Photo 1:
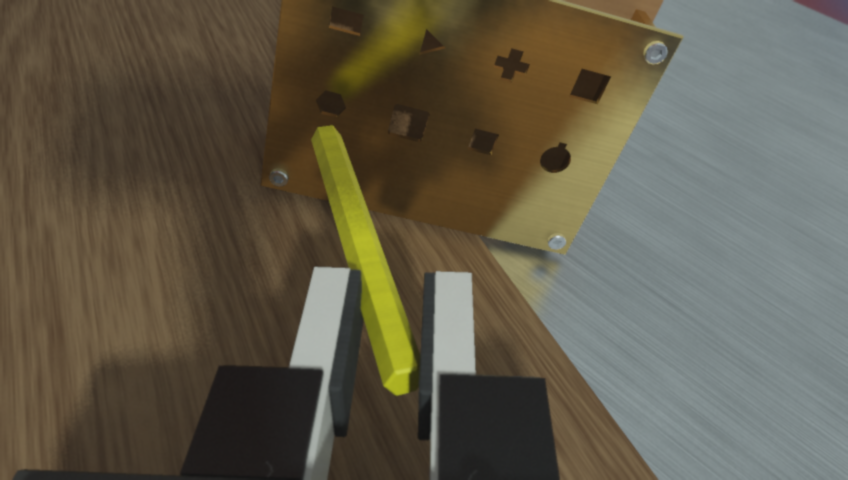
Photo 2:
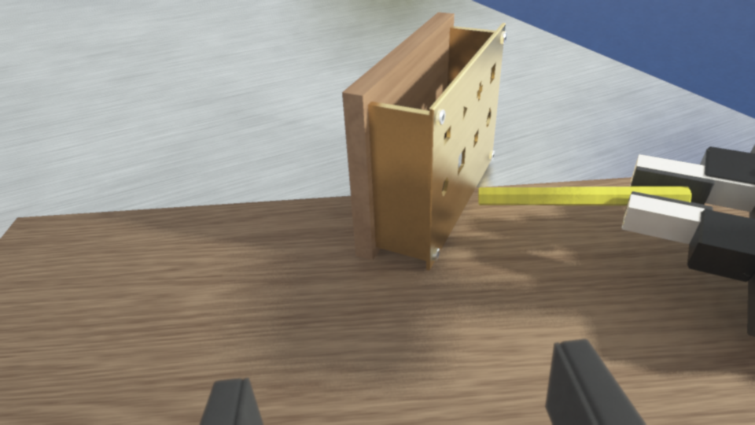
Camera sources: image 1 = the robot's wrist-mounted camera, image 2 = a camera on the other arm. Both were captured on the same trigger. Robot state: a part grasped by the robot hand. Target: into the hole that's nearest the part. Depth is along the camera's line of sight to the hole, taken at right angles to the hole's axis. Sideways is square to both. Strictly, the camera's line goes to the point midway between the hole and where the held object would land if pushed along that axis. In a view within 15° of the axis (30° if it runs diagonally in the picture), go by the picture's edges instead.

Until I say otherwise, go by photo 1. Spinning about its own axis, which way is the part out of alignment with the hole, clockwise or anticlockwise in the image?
It's out anticlockwise.

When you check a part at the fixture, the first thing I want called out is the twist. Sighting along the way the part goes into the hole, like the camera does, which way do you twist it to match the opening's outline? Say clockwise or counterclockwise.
clockwise

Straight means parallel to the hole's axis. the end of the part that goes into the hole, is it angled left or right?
left

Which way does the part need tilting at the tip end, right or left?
Right

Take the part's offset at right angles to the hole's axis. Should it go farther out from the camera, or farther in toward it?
Farther in toward the camera, 1.9 mm.

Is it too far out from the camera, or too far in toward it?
Too far out from the camera, 1.9 mm.

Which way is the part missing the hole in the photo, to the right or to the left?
It's missing it to the right.

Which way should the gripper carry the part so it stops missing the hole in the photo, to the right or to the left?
It should carry it to the left.

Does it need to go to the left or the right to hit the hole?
left
